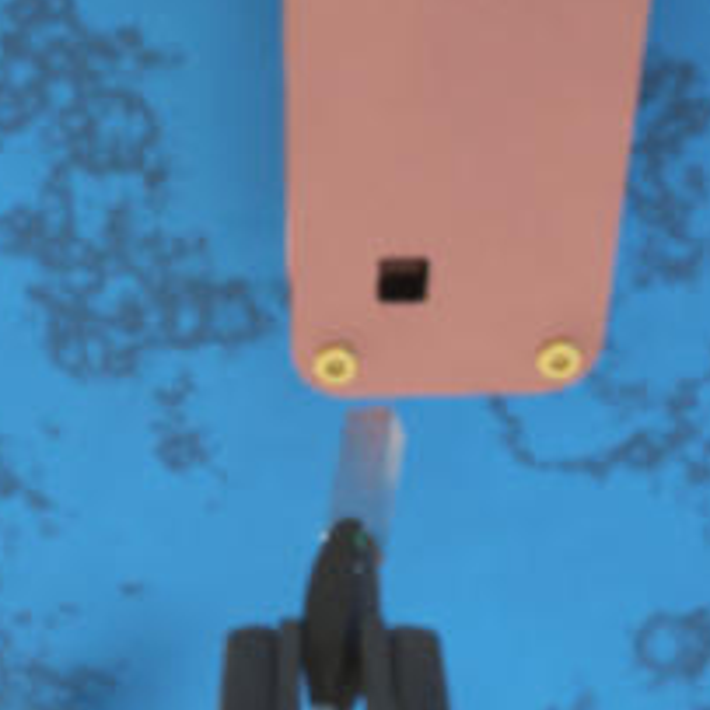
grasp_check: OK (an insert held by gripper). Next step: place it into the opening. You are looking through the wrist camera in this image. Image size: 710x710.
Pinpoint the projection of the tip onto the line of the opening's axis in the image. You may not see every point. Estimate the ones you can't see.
(427, 400)
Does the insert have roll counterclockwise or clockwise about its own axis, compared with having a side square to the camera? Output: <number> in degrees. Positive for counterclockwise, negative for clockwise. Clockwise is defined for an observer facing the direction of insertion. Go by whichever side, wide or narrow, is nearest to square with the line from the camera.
22
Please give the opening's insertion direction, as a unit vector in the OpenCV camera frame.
[-0.04, -0.58, 0.81]
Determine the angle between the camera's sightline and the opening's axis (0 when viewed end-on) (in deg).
29
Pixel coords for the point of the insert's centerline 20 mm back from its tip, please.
(349, 576)
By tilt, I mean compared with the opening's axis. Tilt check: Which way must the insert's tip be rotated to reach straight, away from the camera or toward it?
The tip must be rotated 14° away from the camera.
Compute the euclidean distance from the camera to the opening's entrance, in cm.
17.2 cm
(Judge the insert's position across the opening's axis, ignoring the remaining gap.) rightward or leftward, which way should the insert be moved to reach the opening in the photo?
rightward
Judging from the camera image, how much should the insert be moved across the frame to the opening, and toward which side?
6 mm toward the right
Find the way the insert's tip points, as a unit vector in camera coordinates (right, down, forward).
[0.15, -0.78, 0.61]
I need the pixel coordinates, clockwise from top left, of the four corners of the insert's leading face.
(344, 408), (392, 404), (405, 436), (358, 440)
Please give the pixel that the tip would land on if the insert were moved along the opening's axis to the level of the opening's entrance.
(357, 300)
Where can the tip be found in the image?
(375, 422)
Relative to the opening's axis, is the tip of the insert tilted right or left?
right
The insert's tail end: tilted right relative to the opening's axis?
no
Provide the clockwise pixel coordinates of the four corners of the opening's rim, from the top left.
(379, 258), (428, 257), (426, 301), (378, 302)
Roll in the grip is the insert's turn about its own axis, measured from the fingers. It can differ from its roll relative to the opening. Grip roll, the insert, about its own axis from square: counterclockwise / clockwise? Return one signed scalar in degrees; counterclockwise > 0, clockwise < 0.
18
